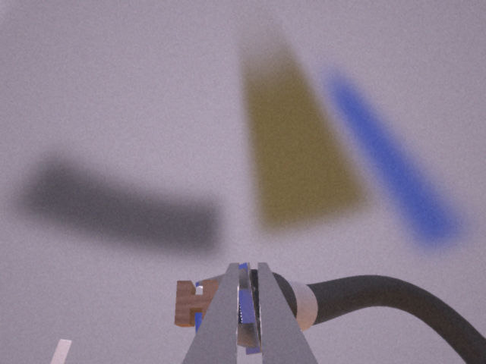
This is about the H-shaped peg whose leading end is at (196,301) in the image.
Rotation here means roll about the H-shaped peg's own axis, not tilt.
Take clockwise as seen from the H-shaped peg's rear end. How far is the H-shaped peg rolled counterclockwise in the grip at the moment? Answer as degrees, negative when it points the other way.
6
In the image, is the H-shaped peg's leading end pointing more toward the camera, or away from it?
Toward
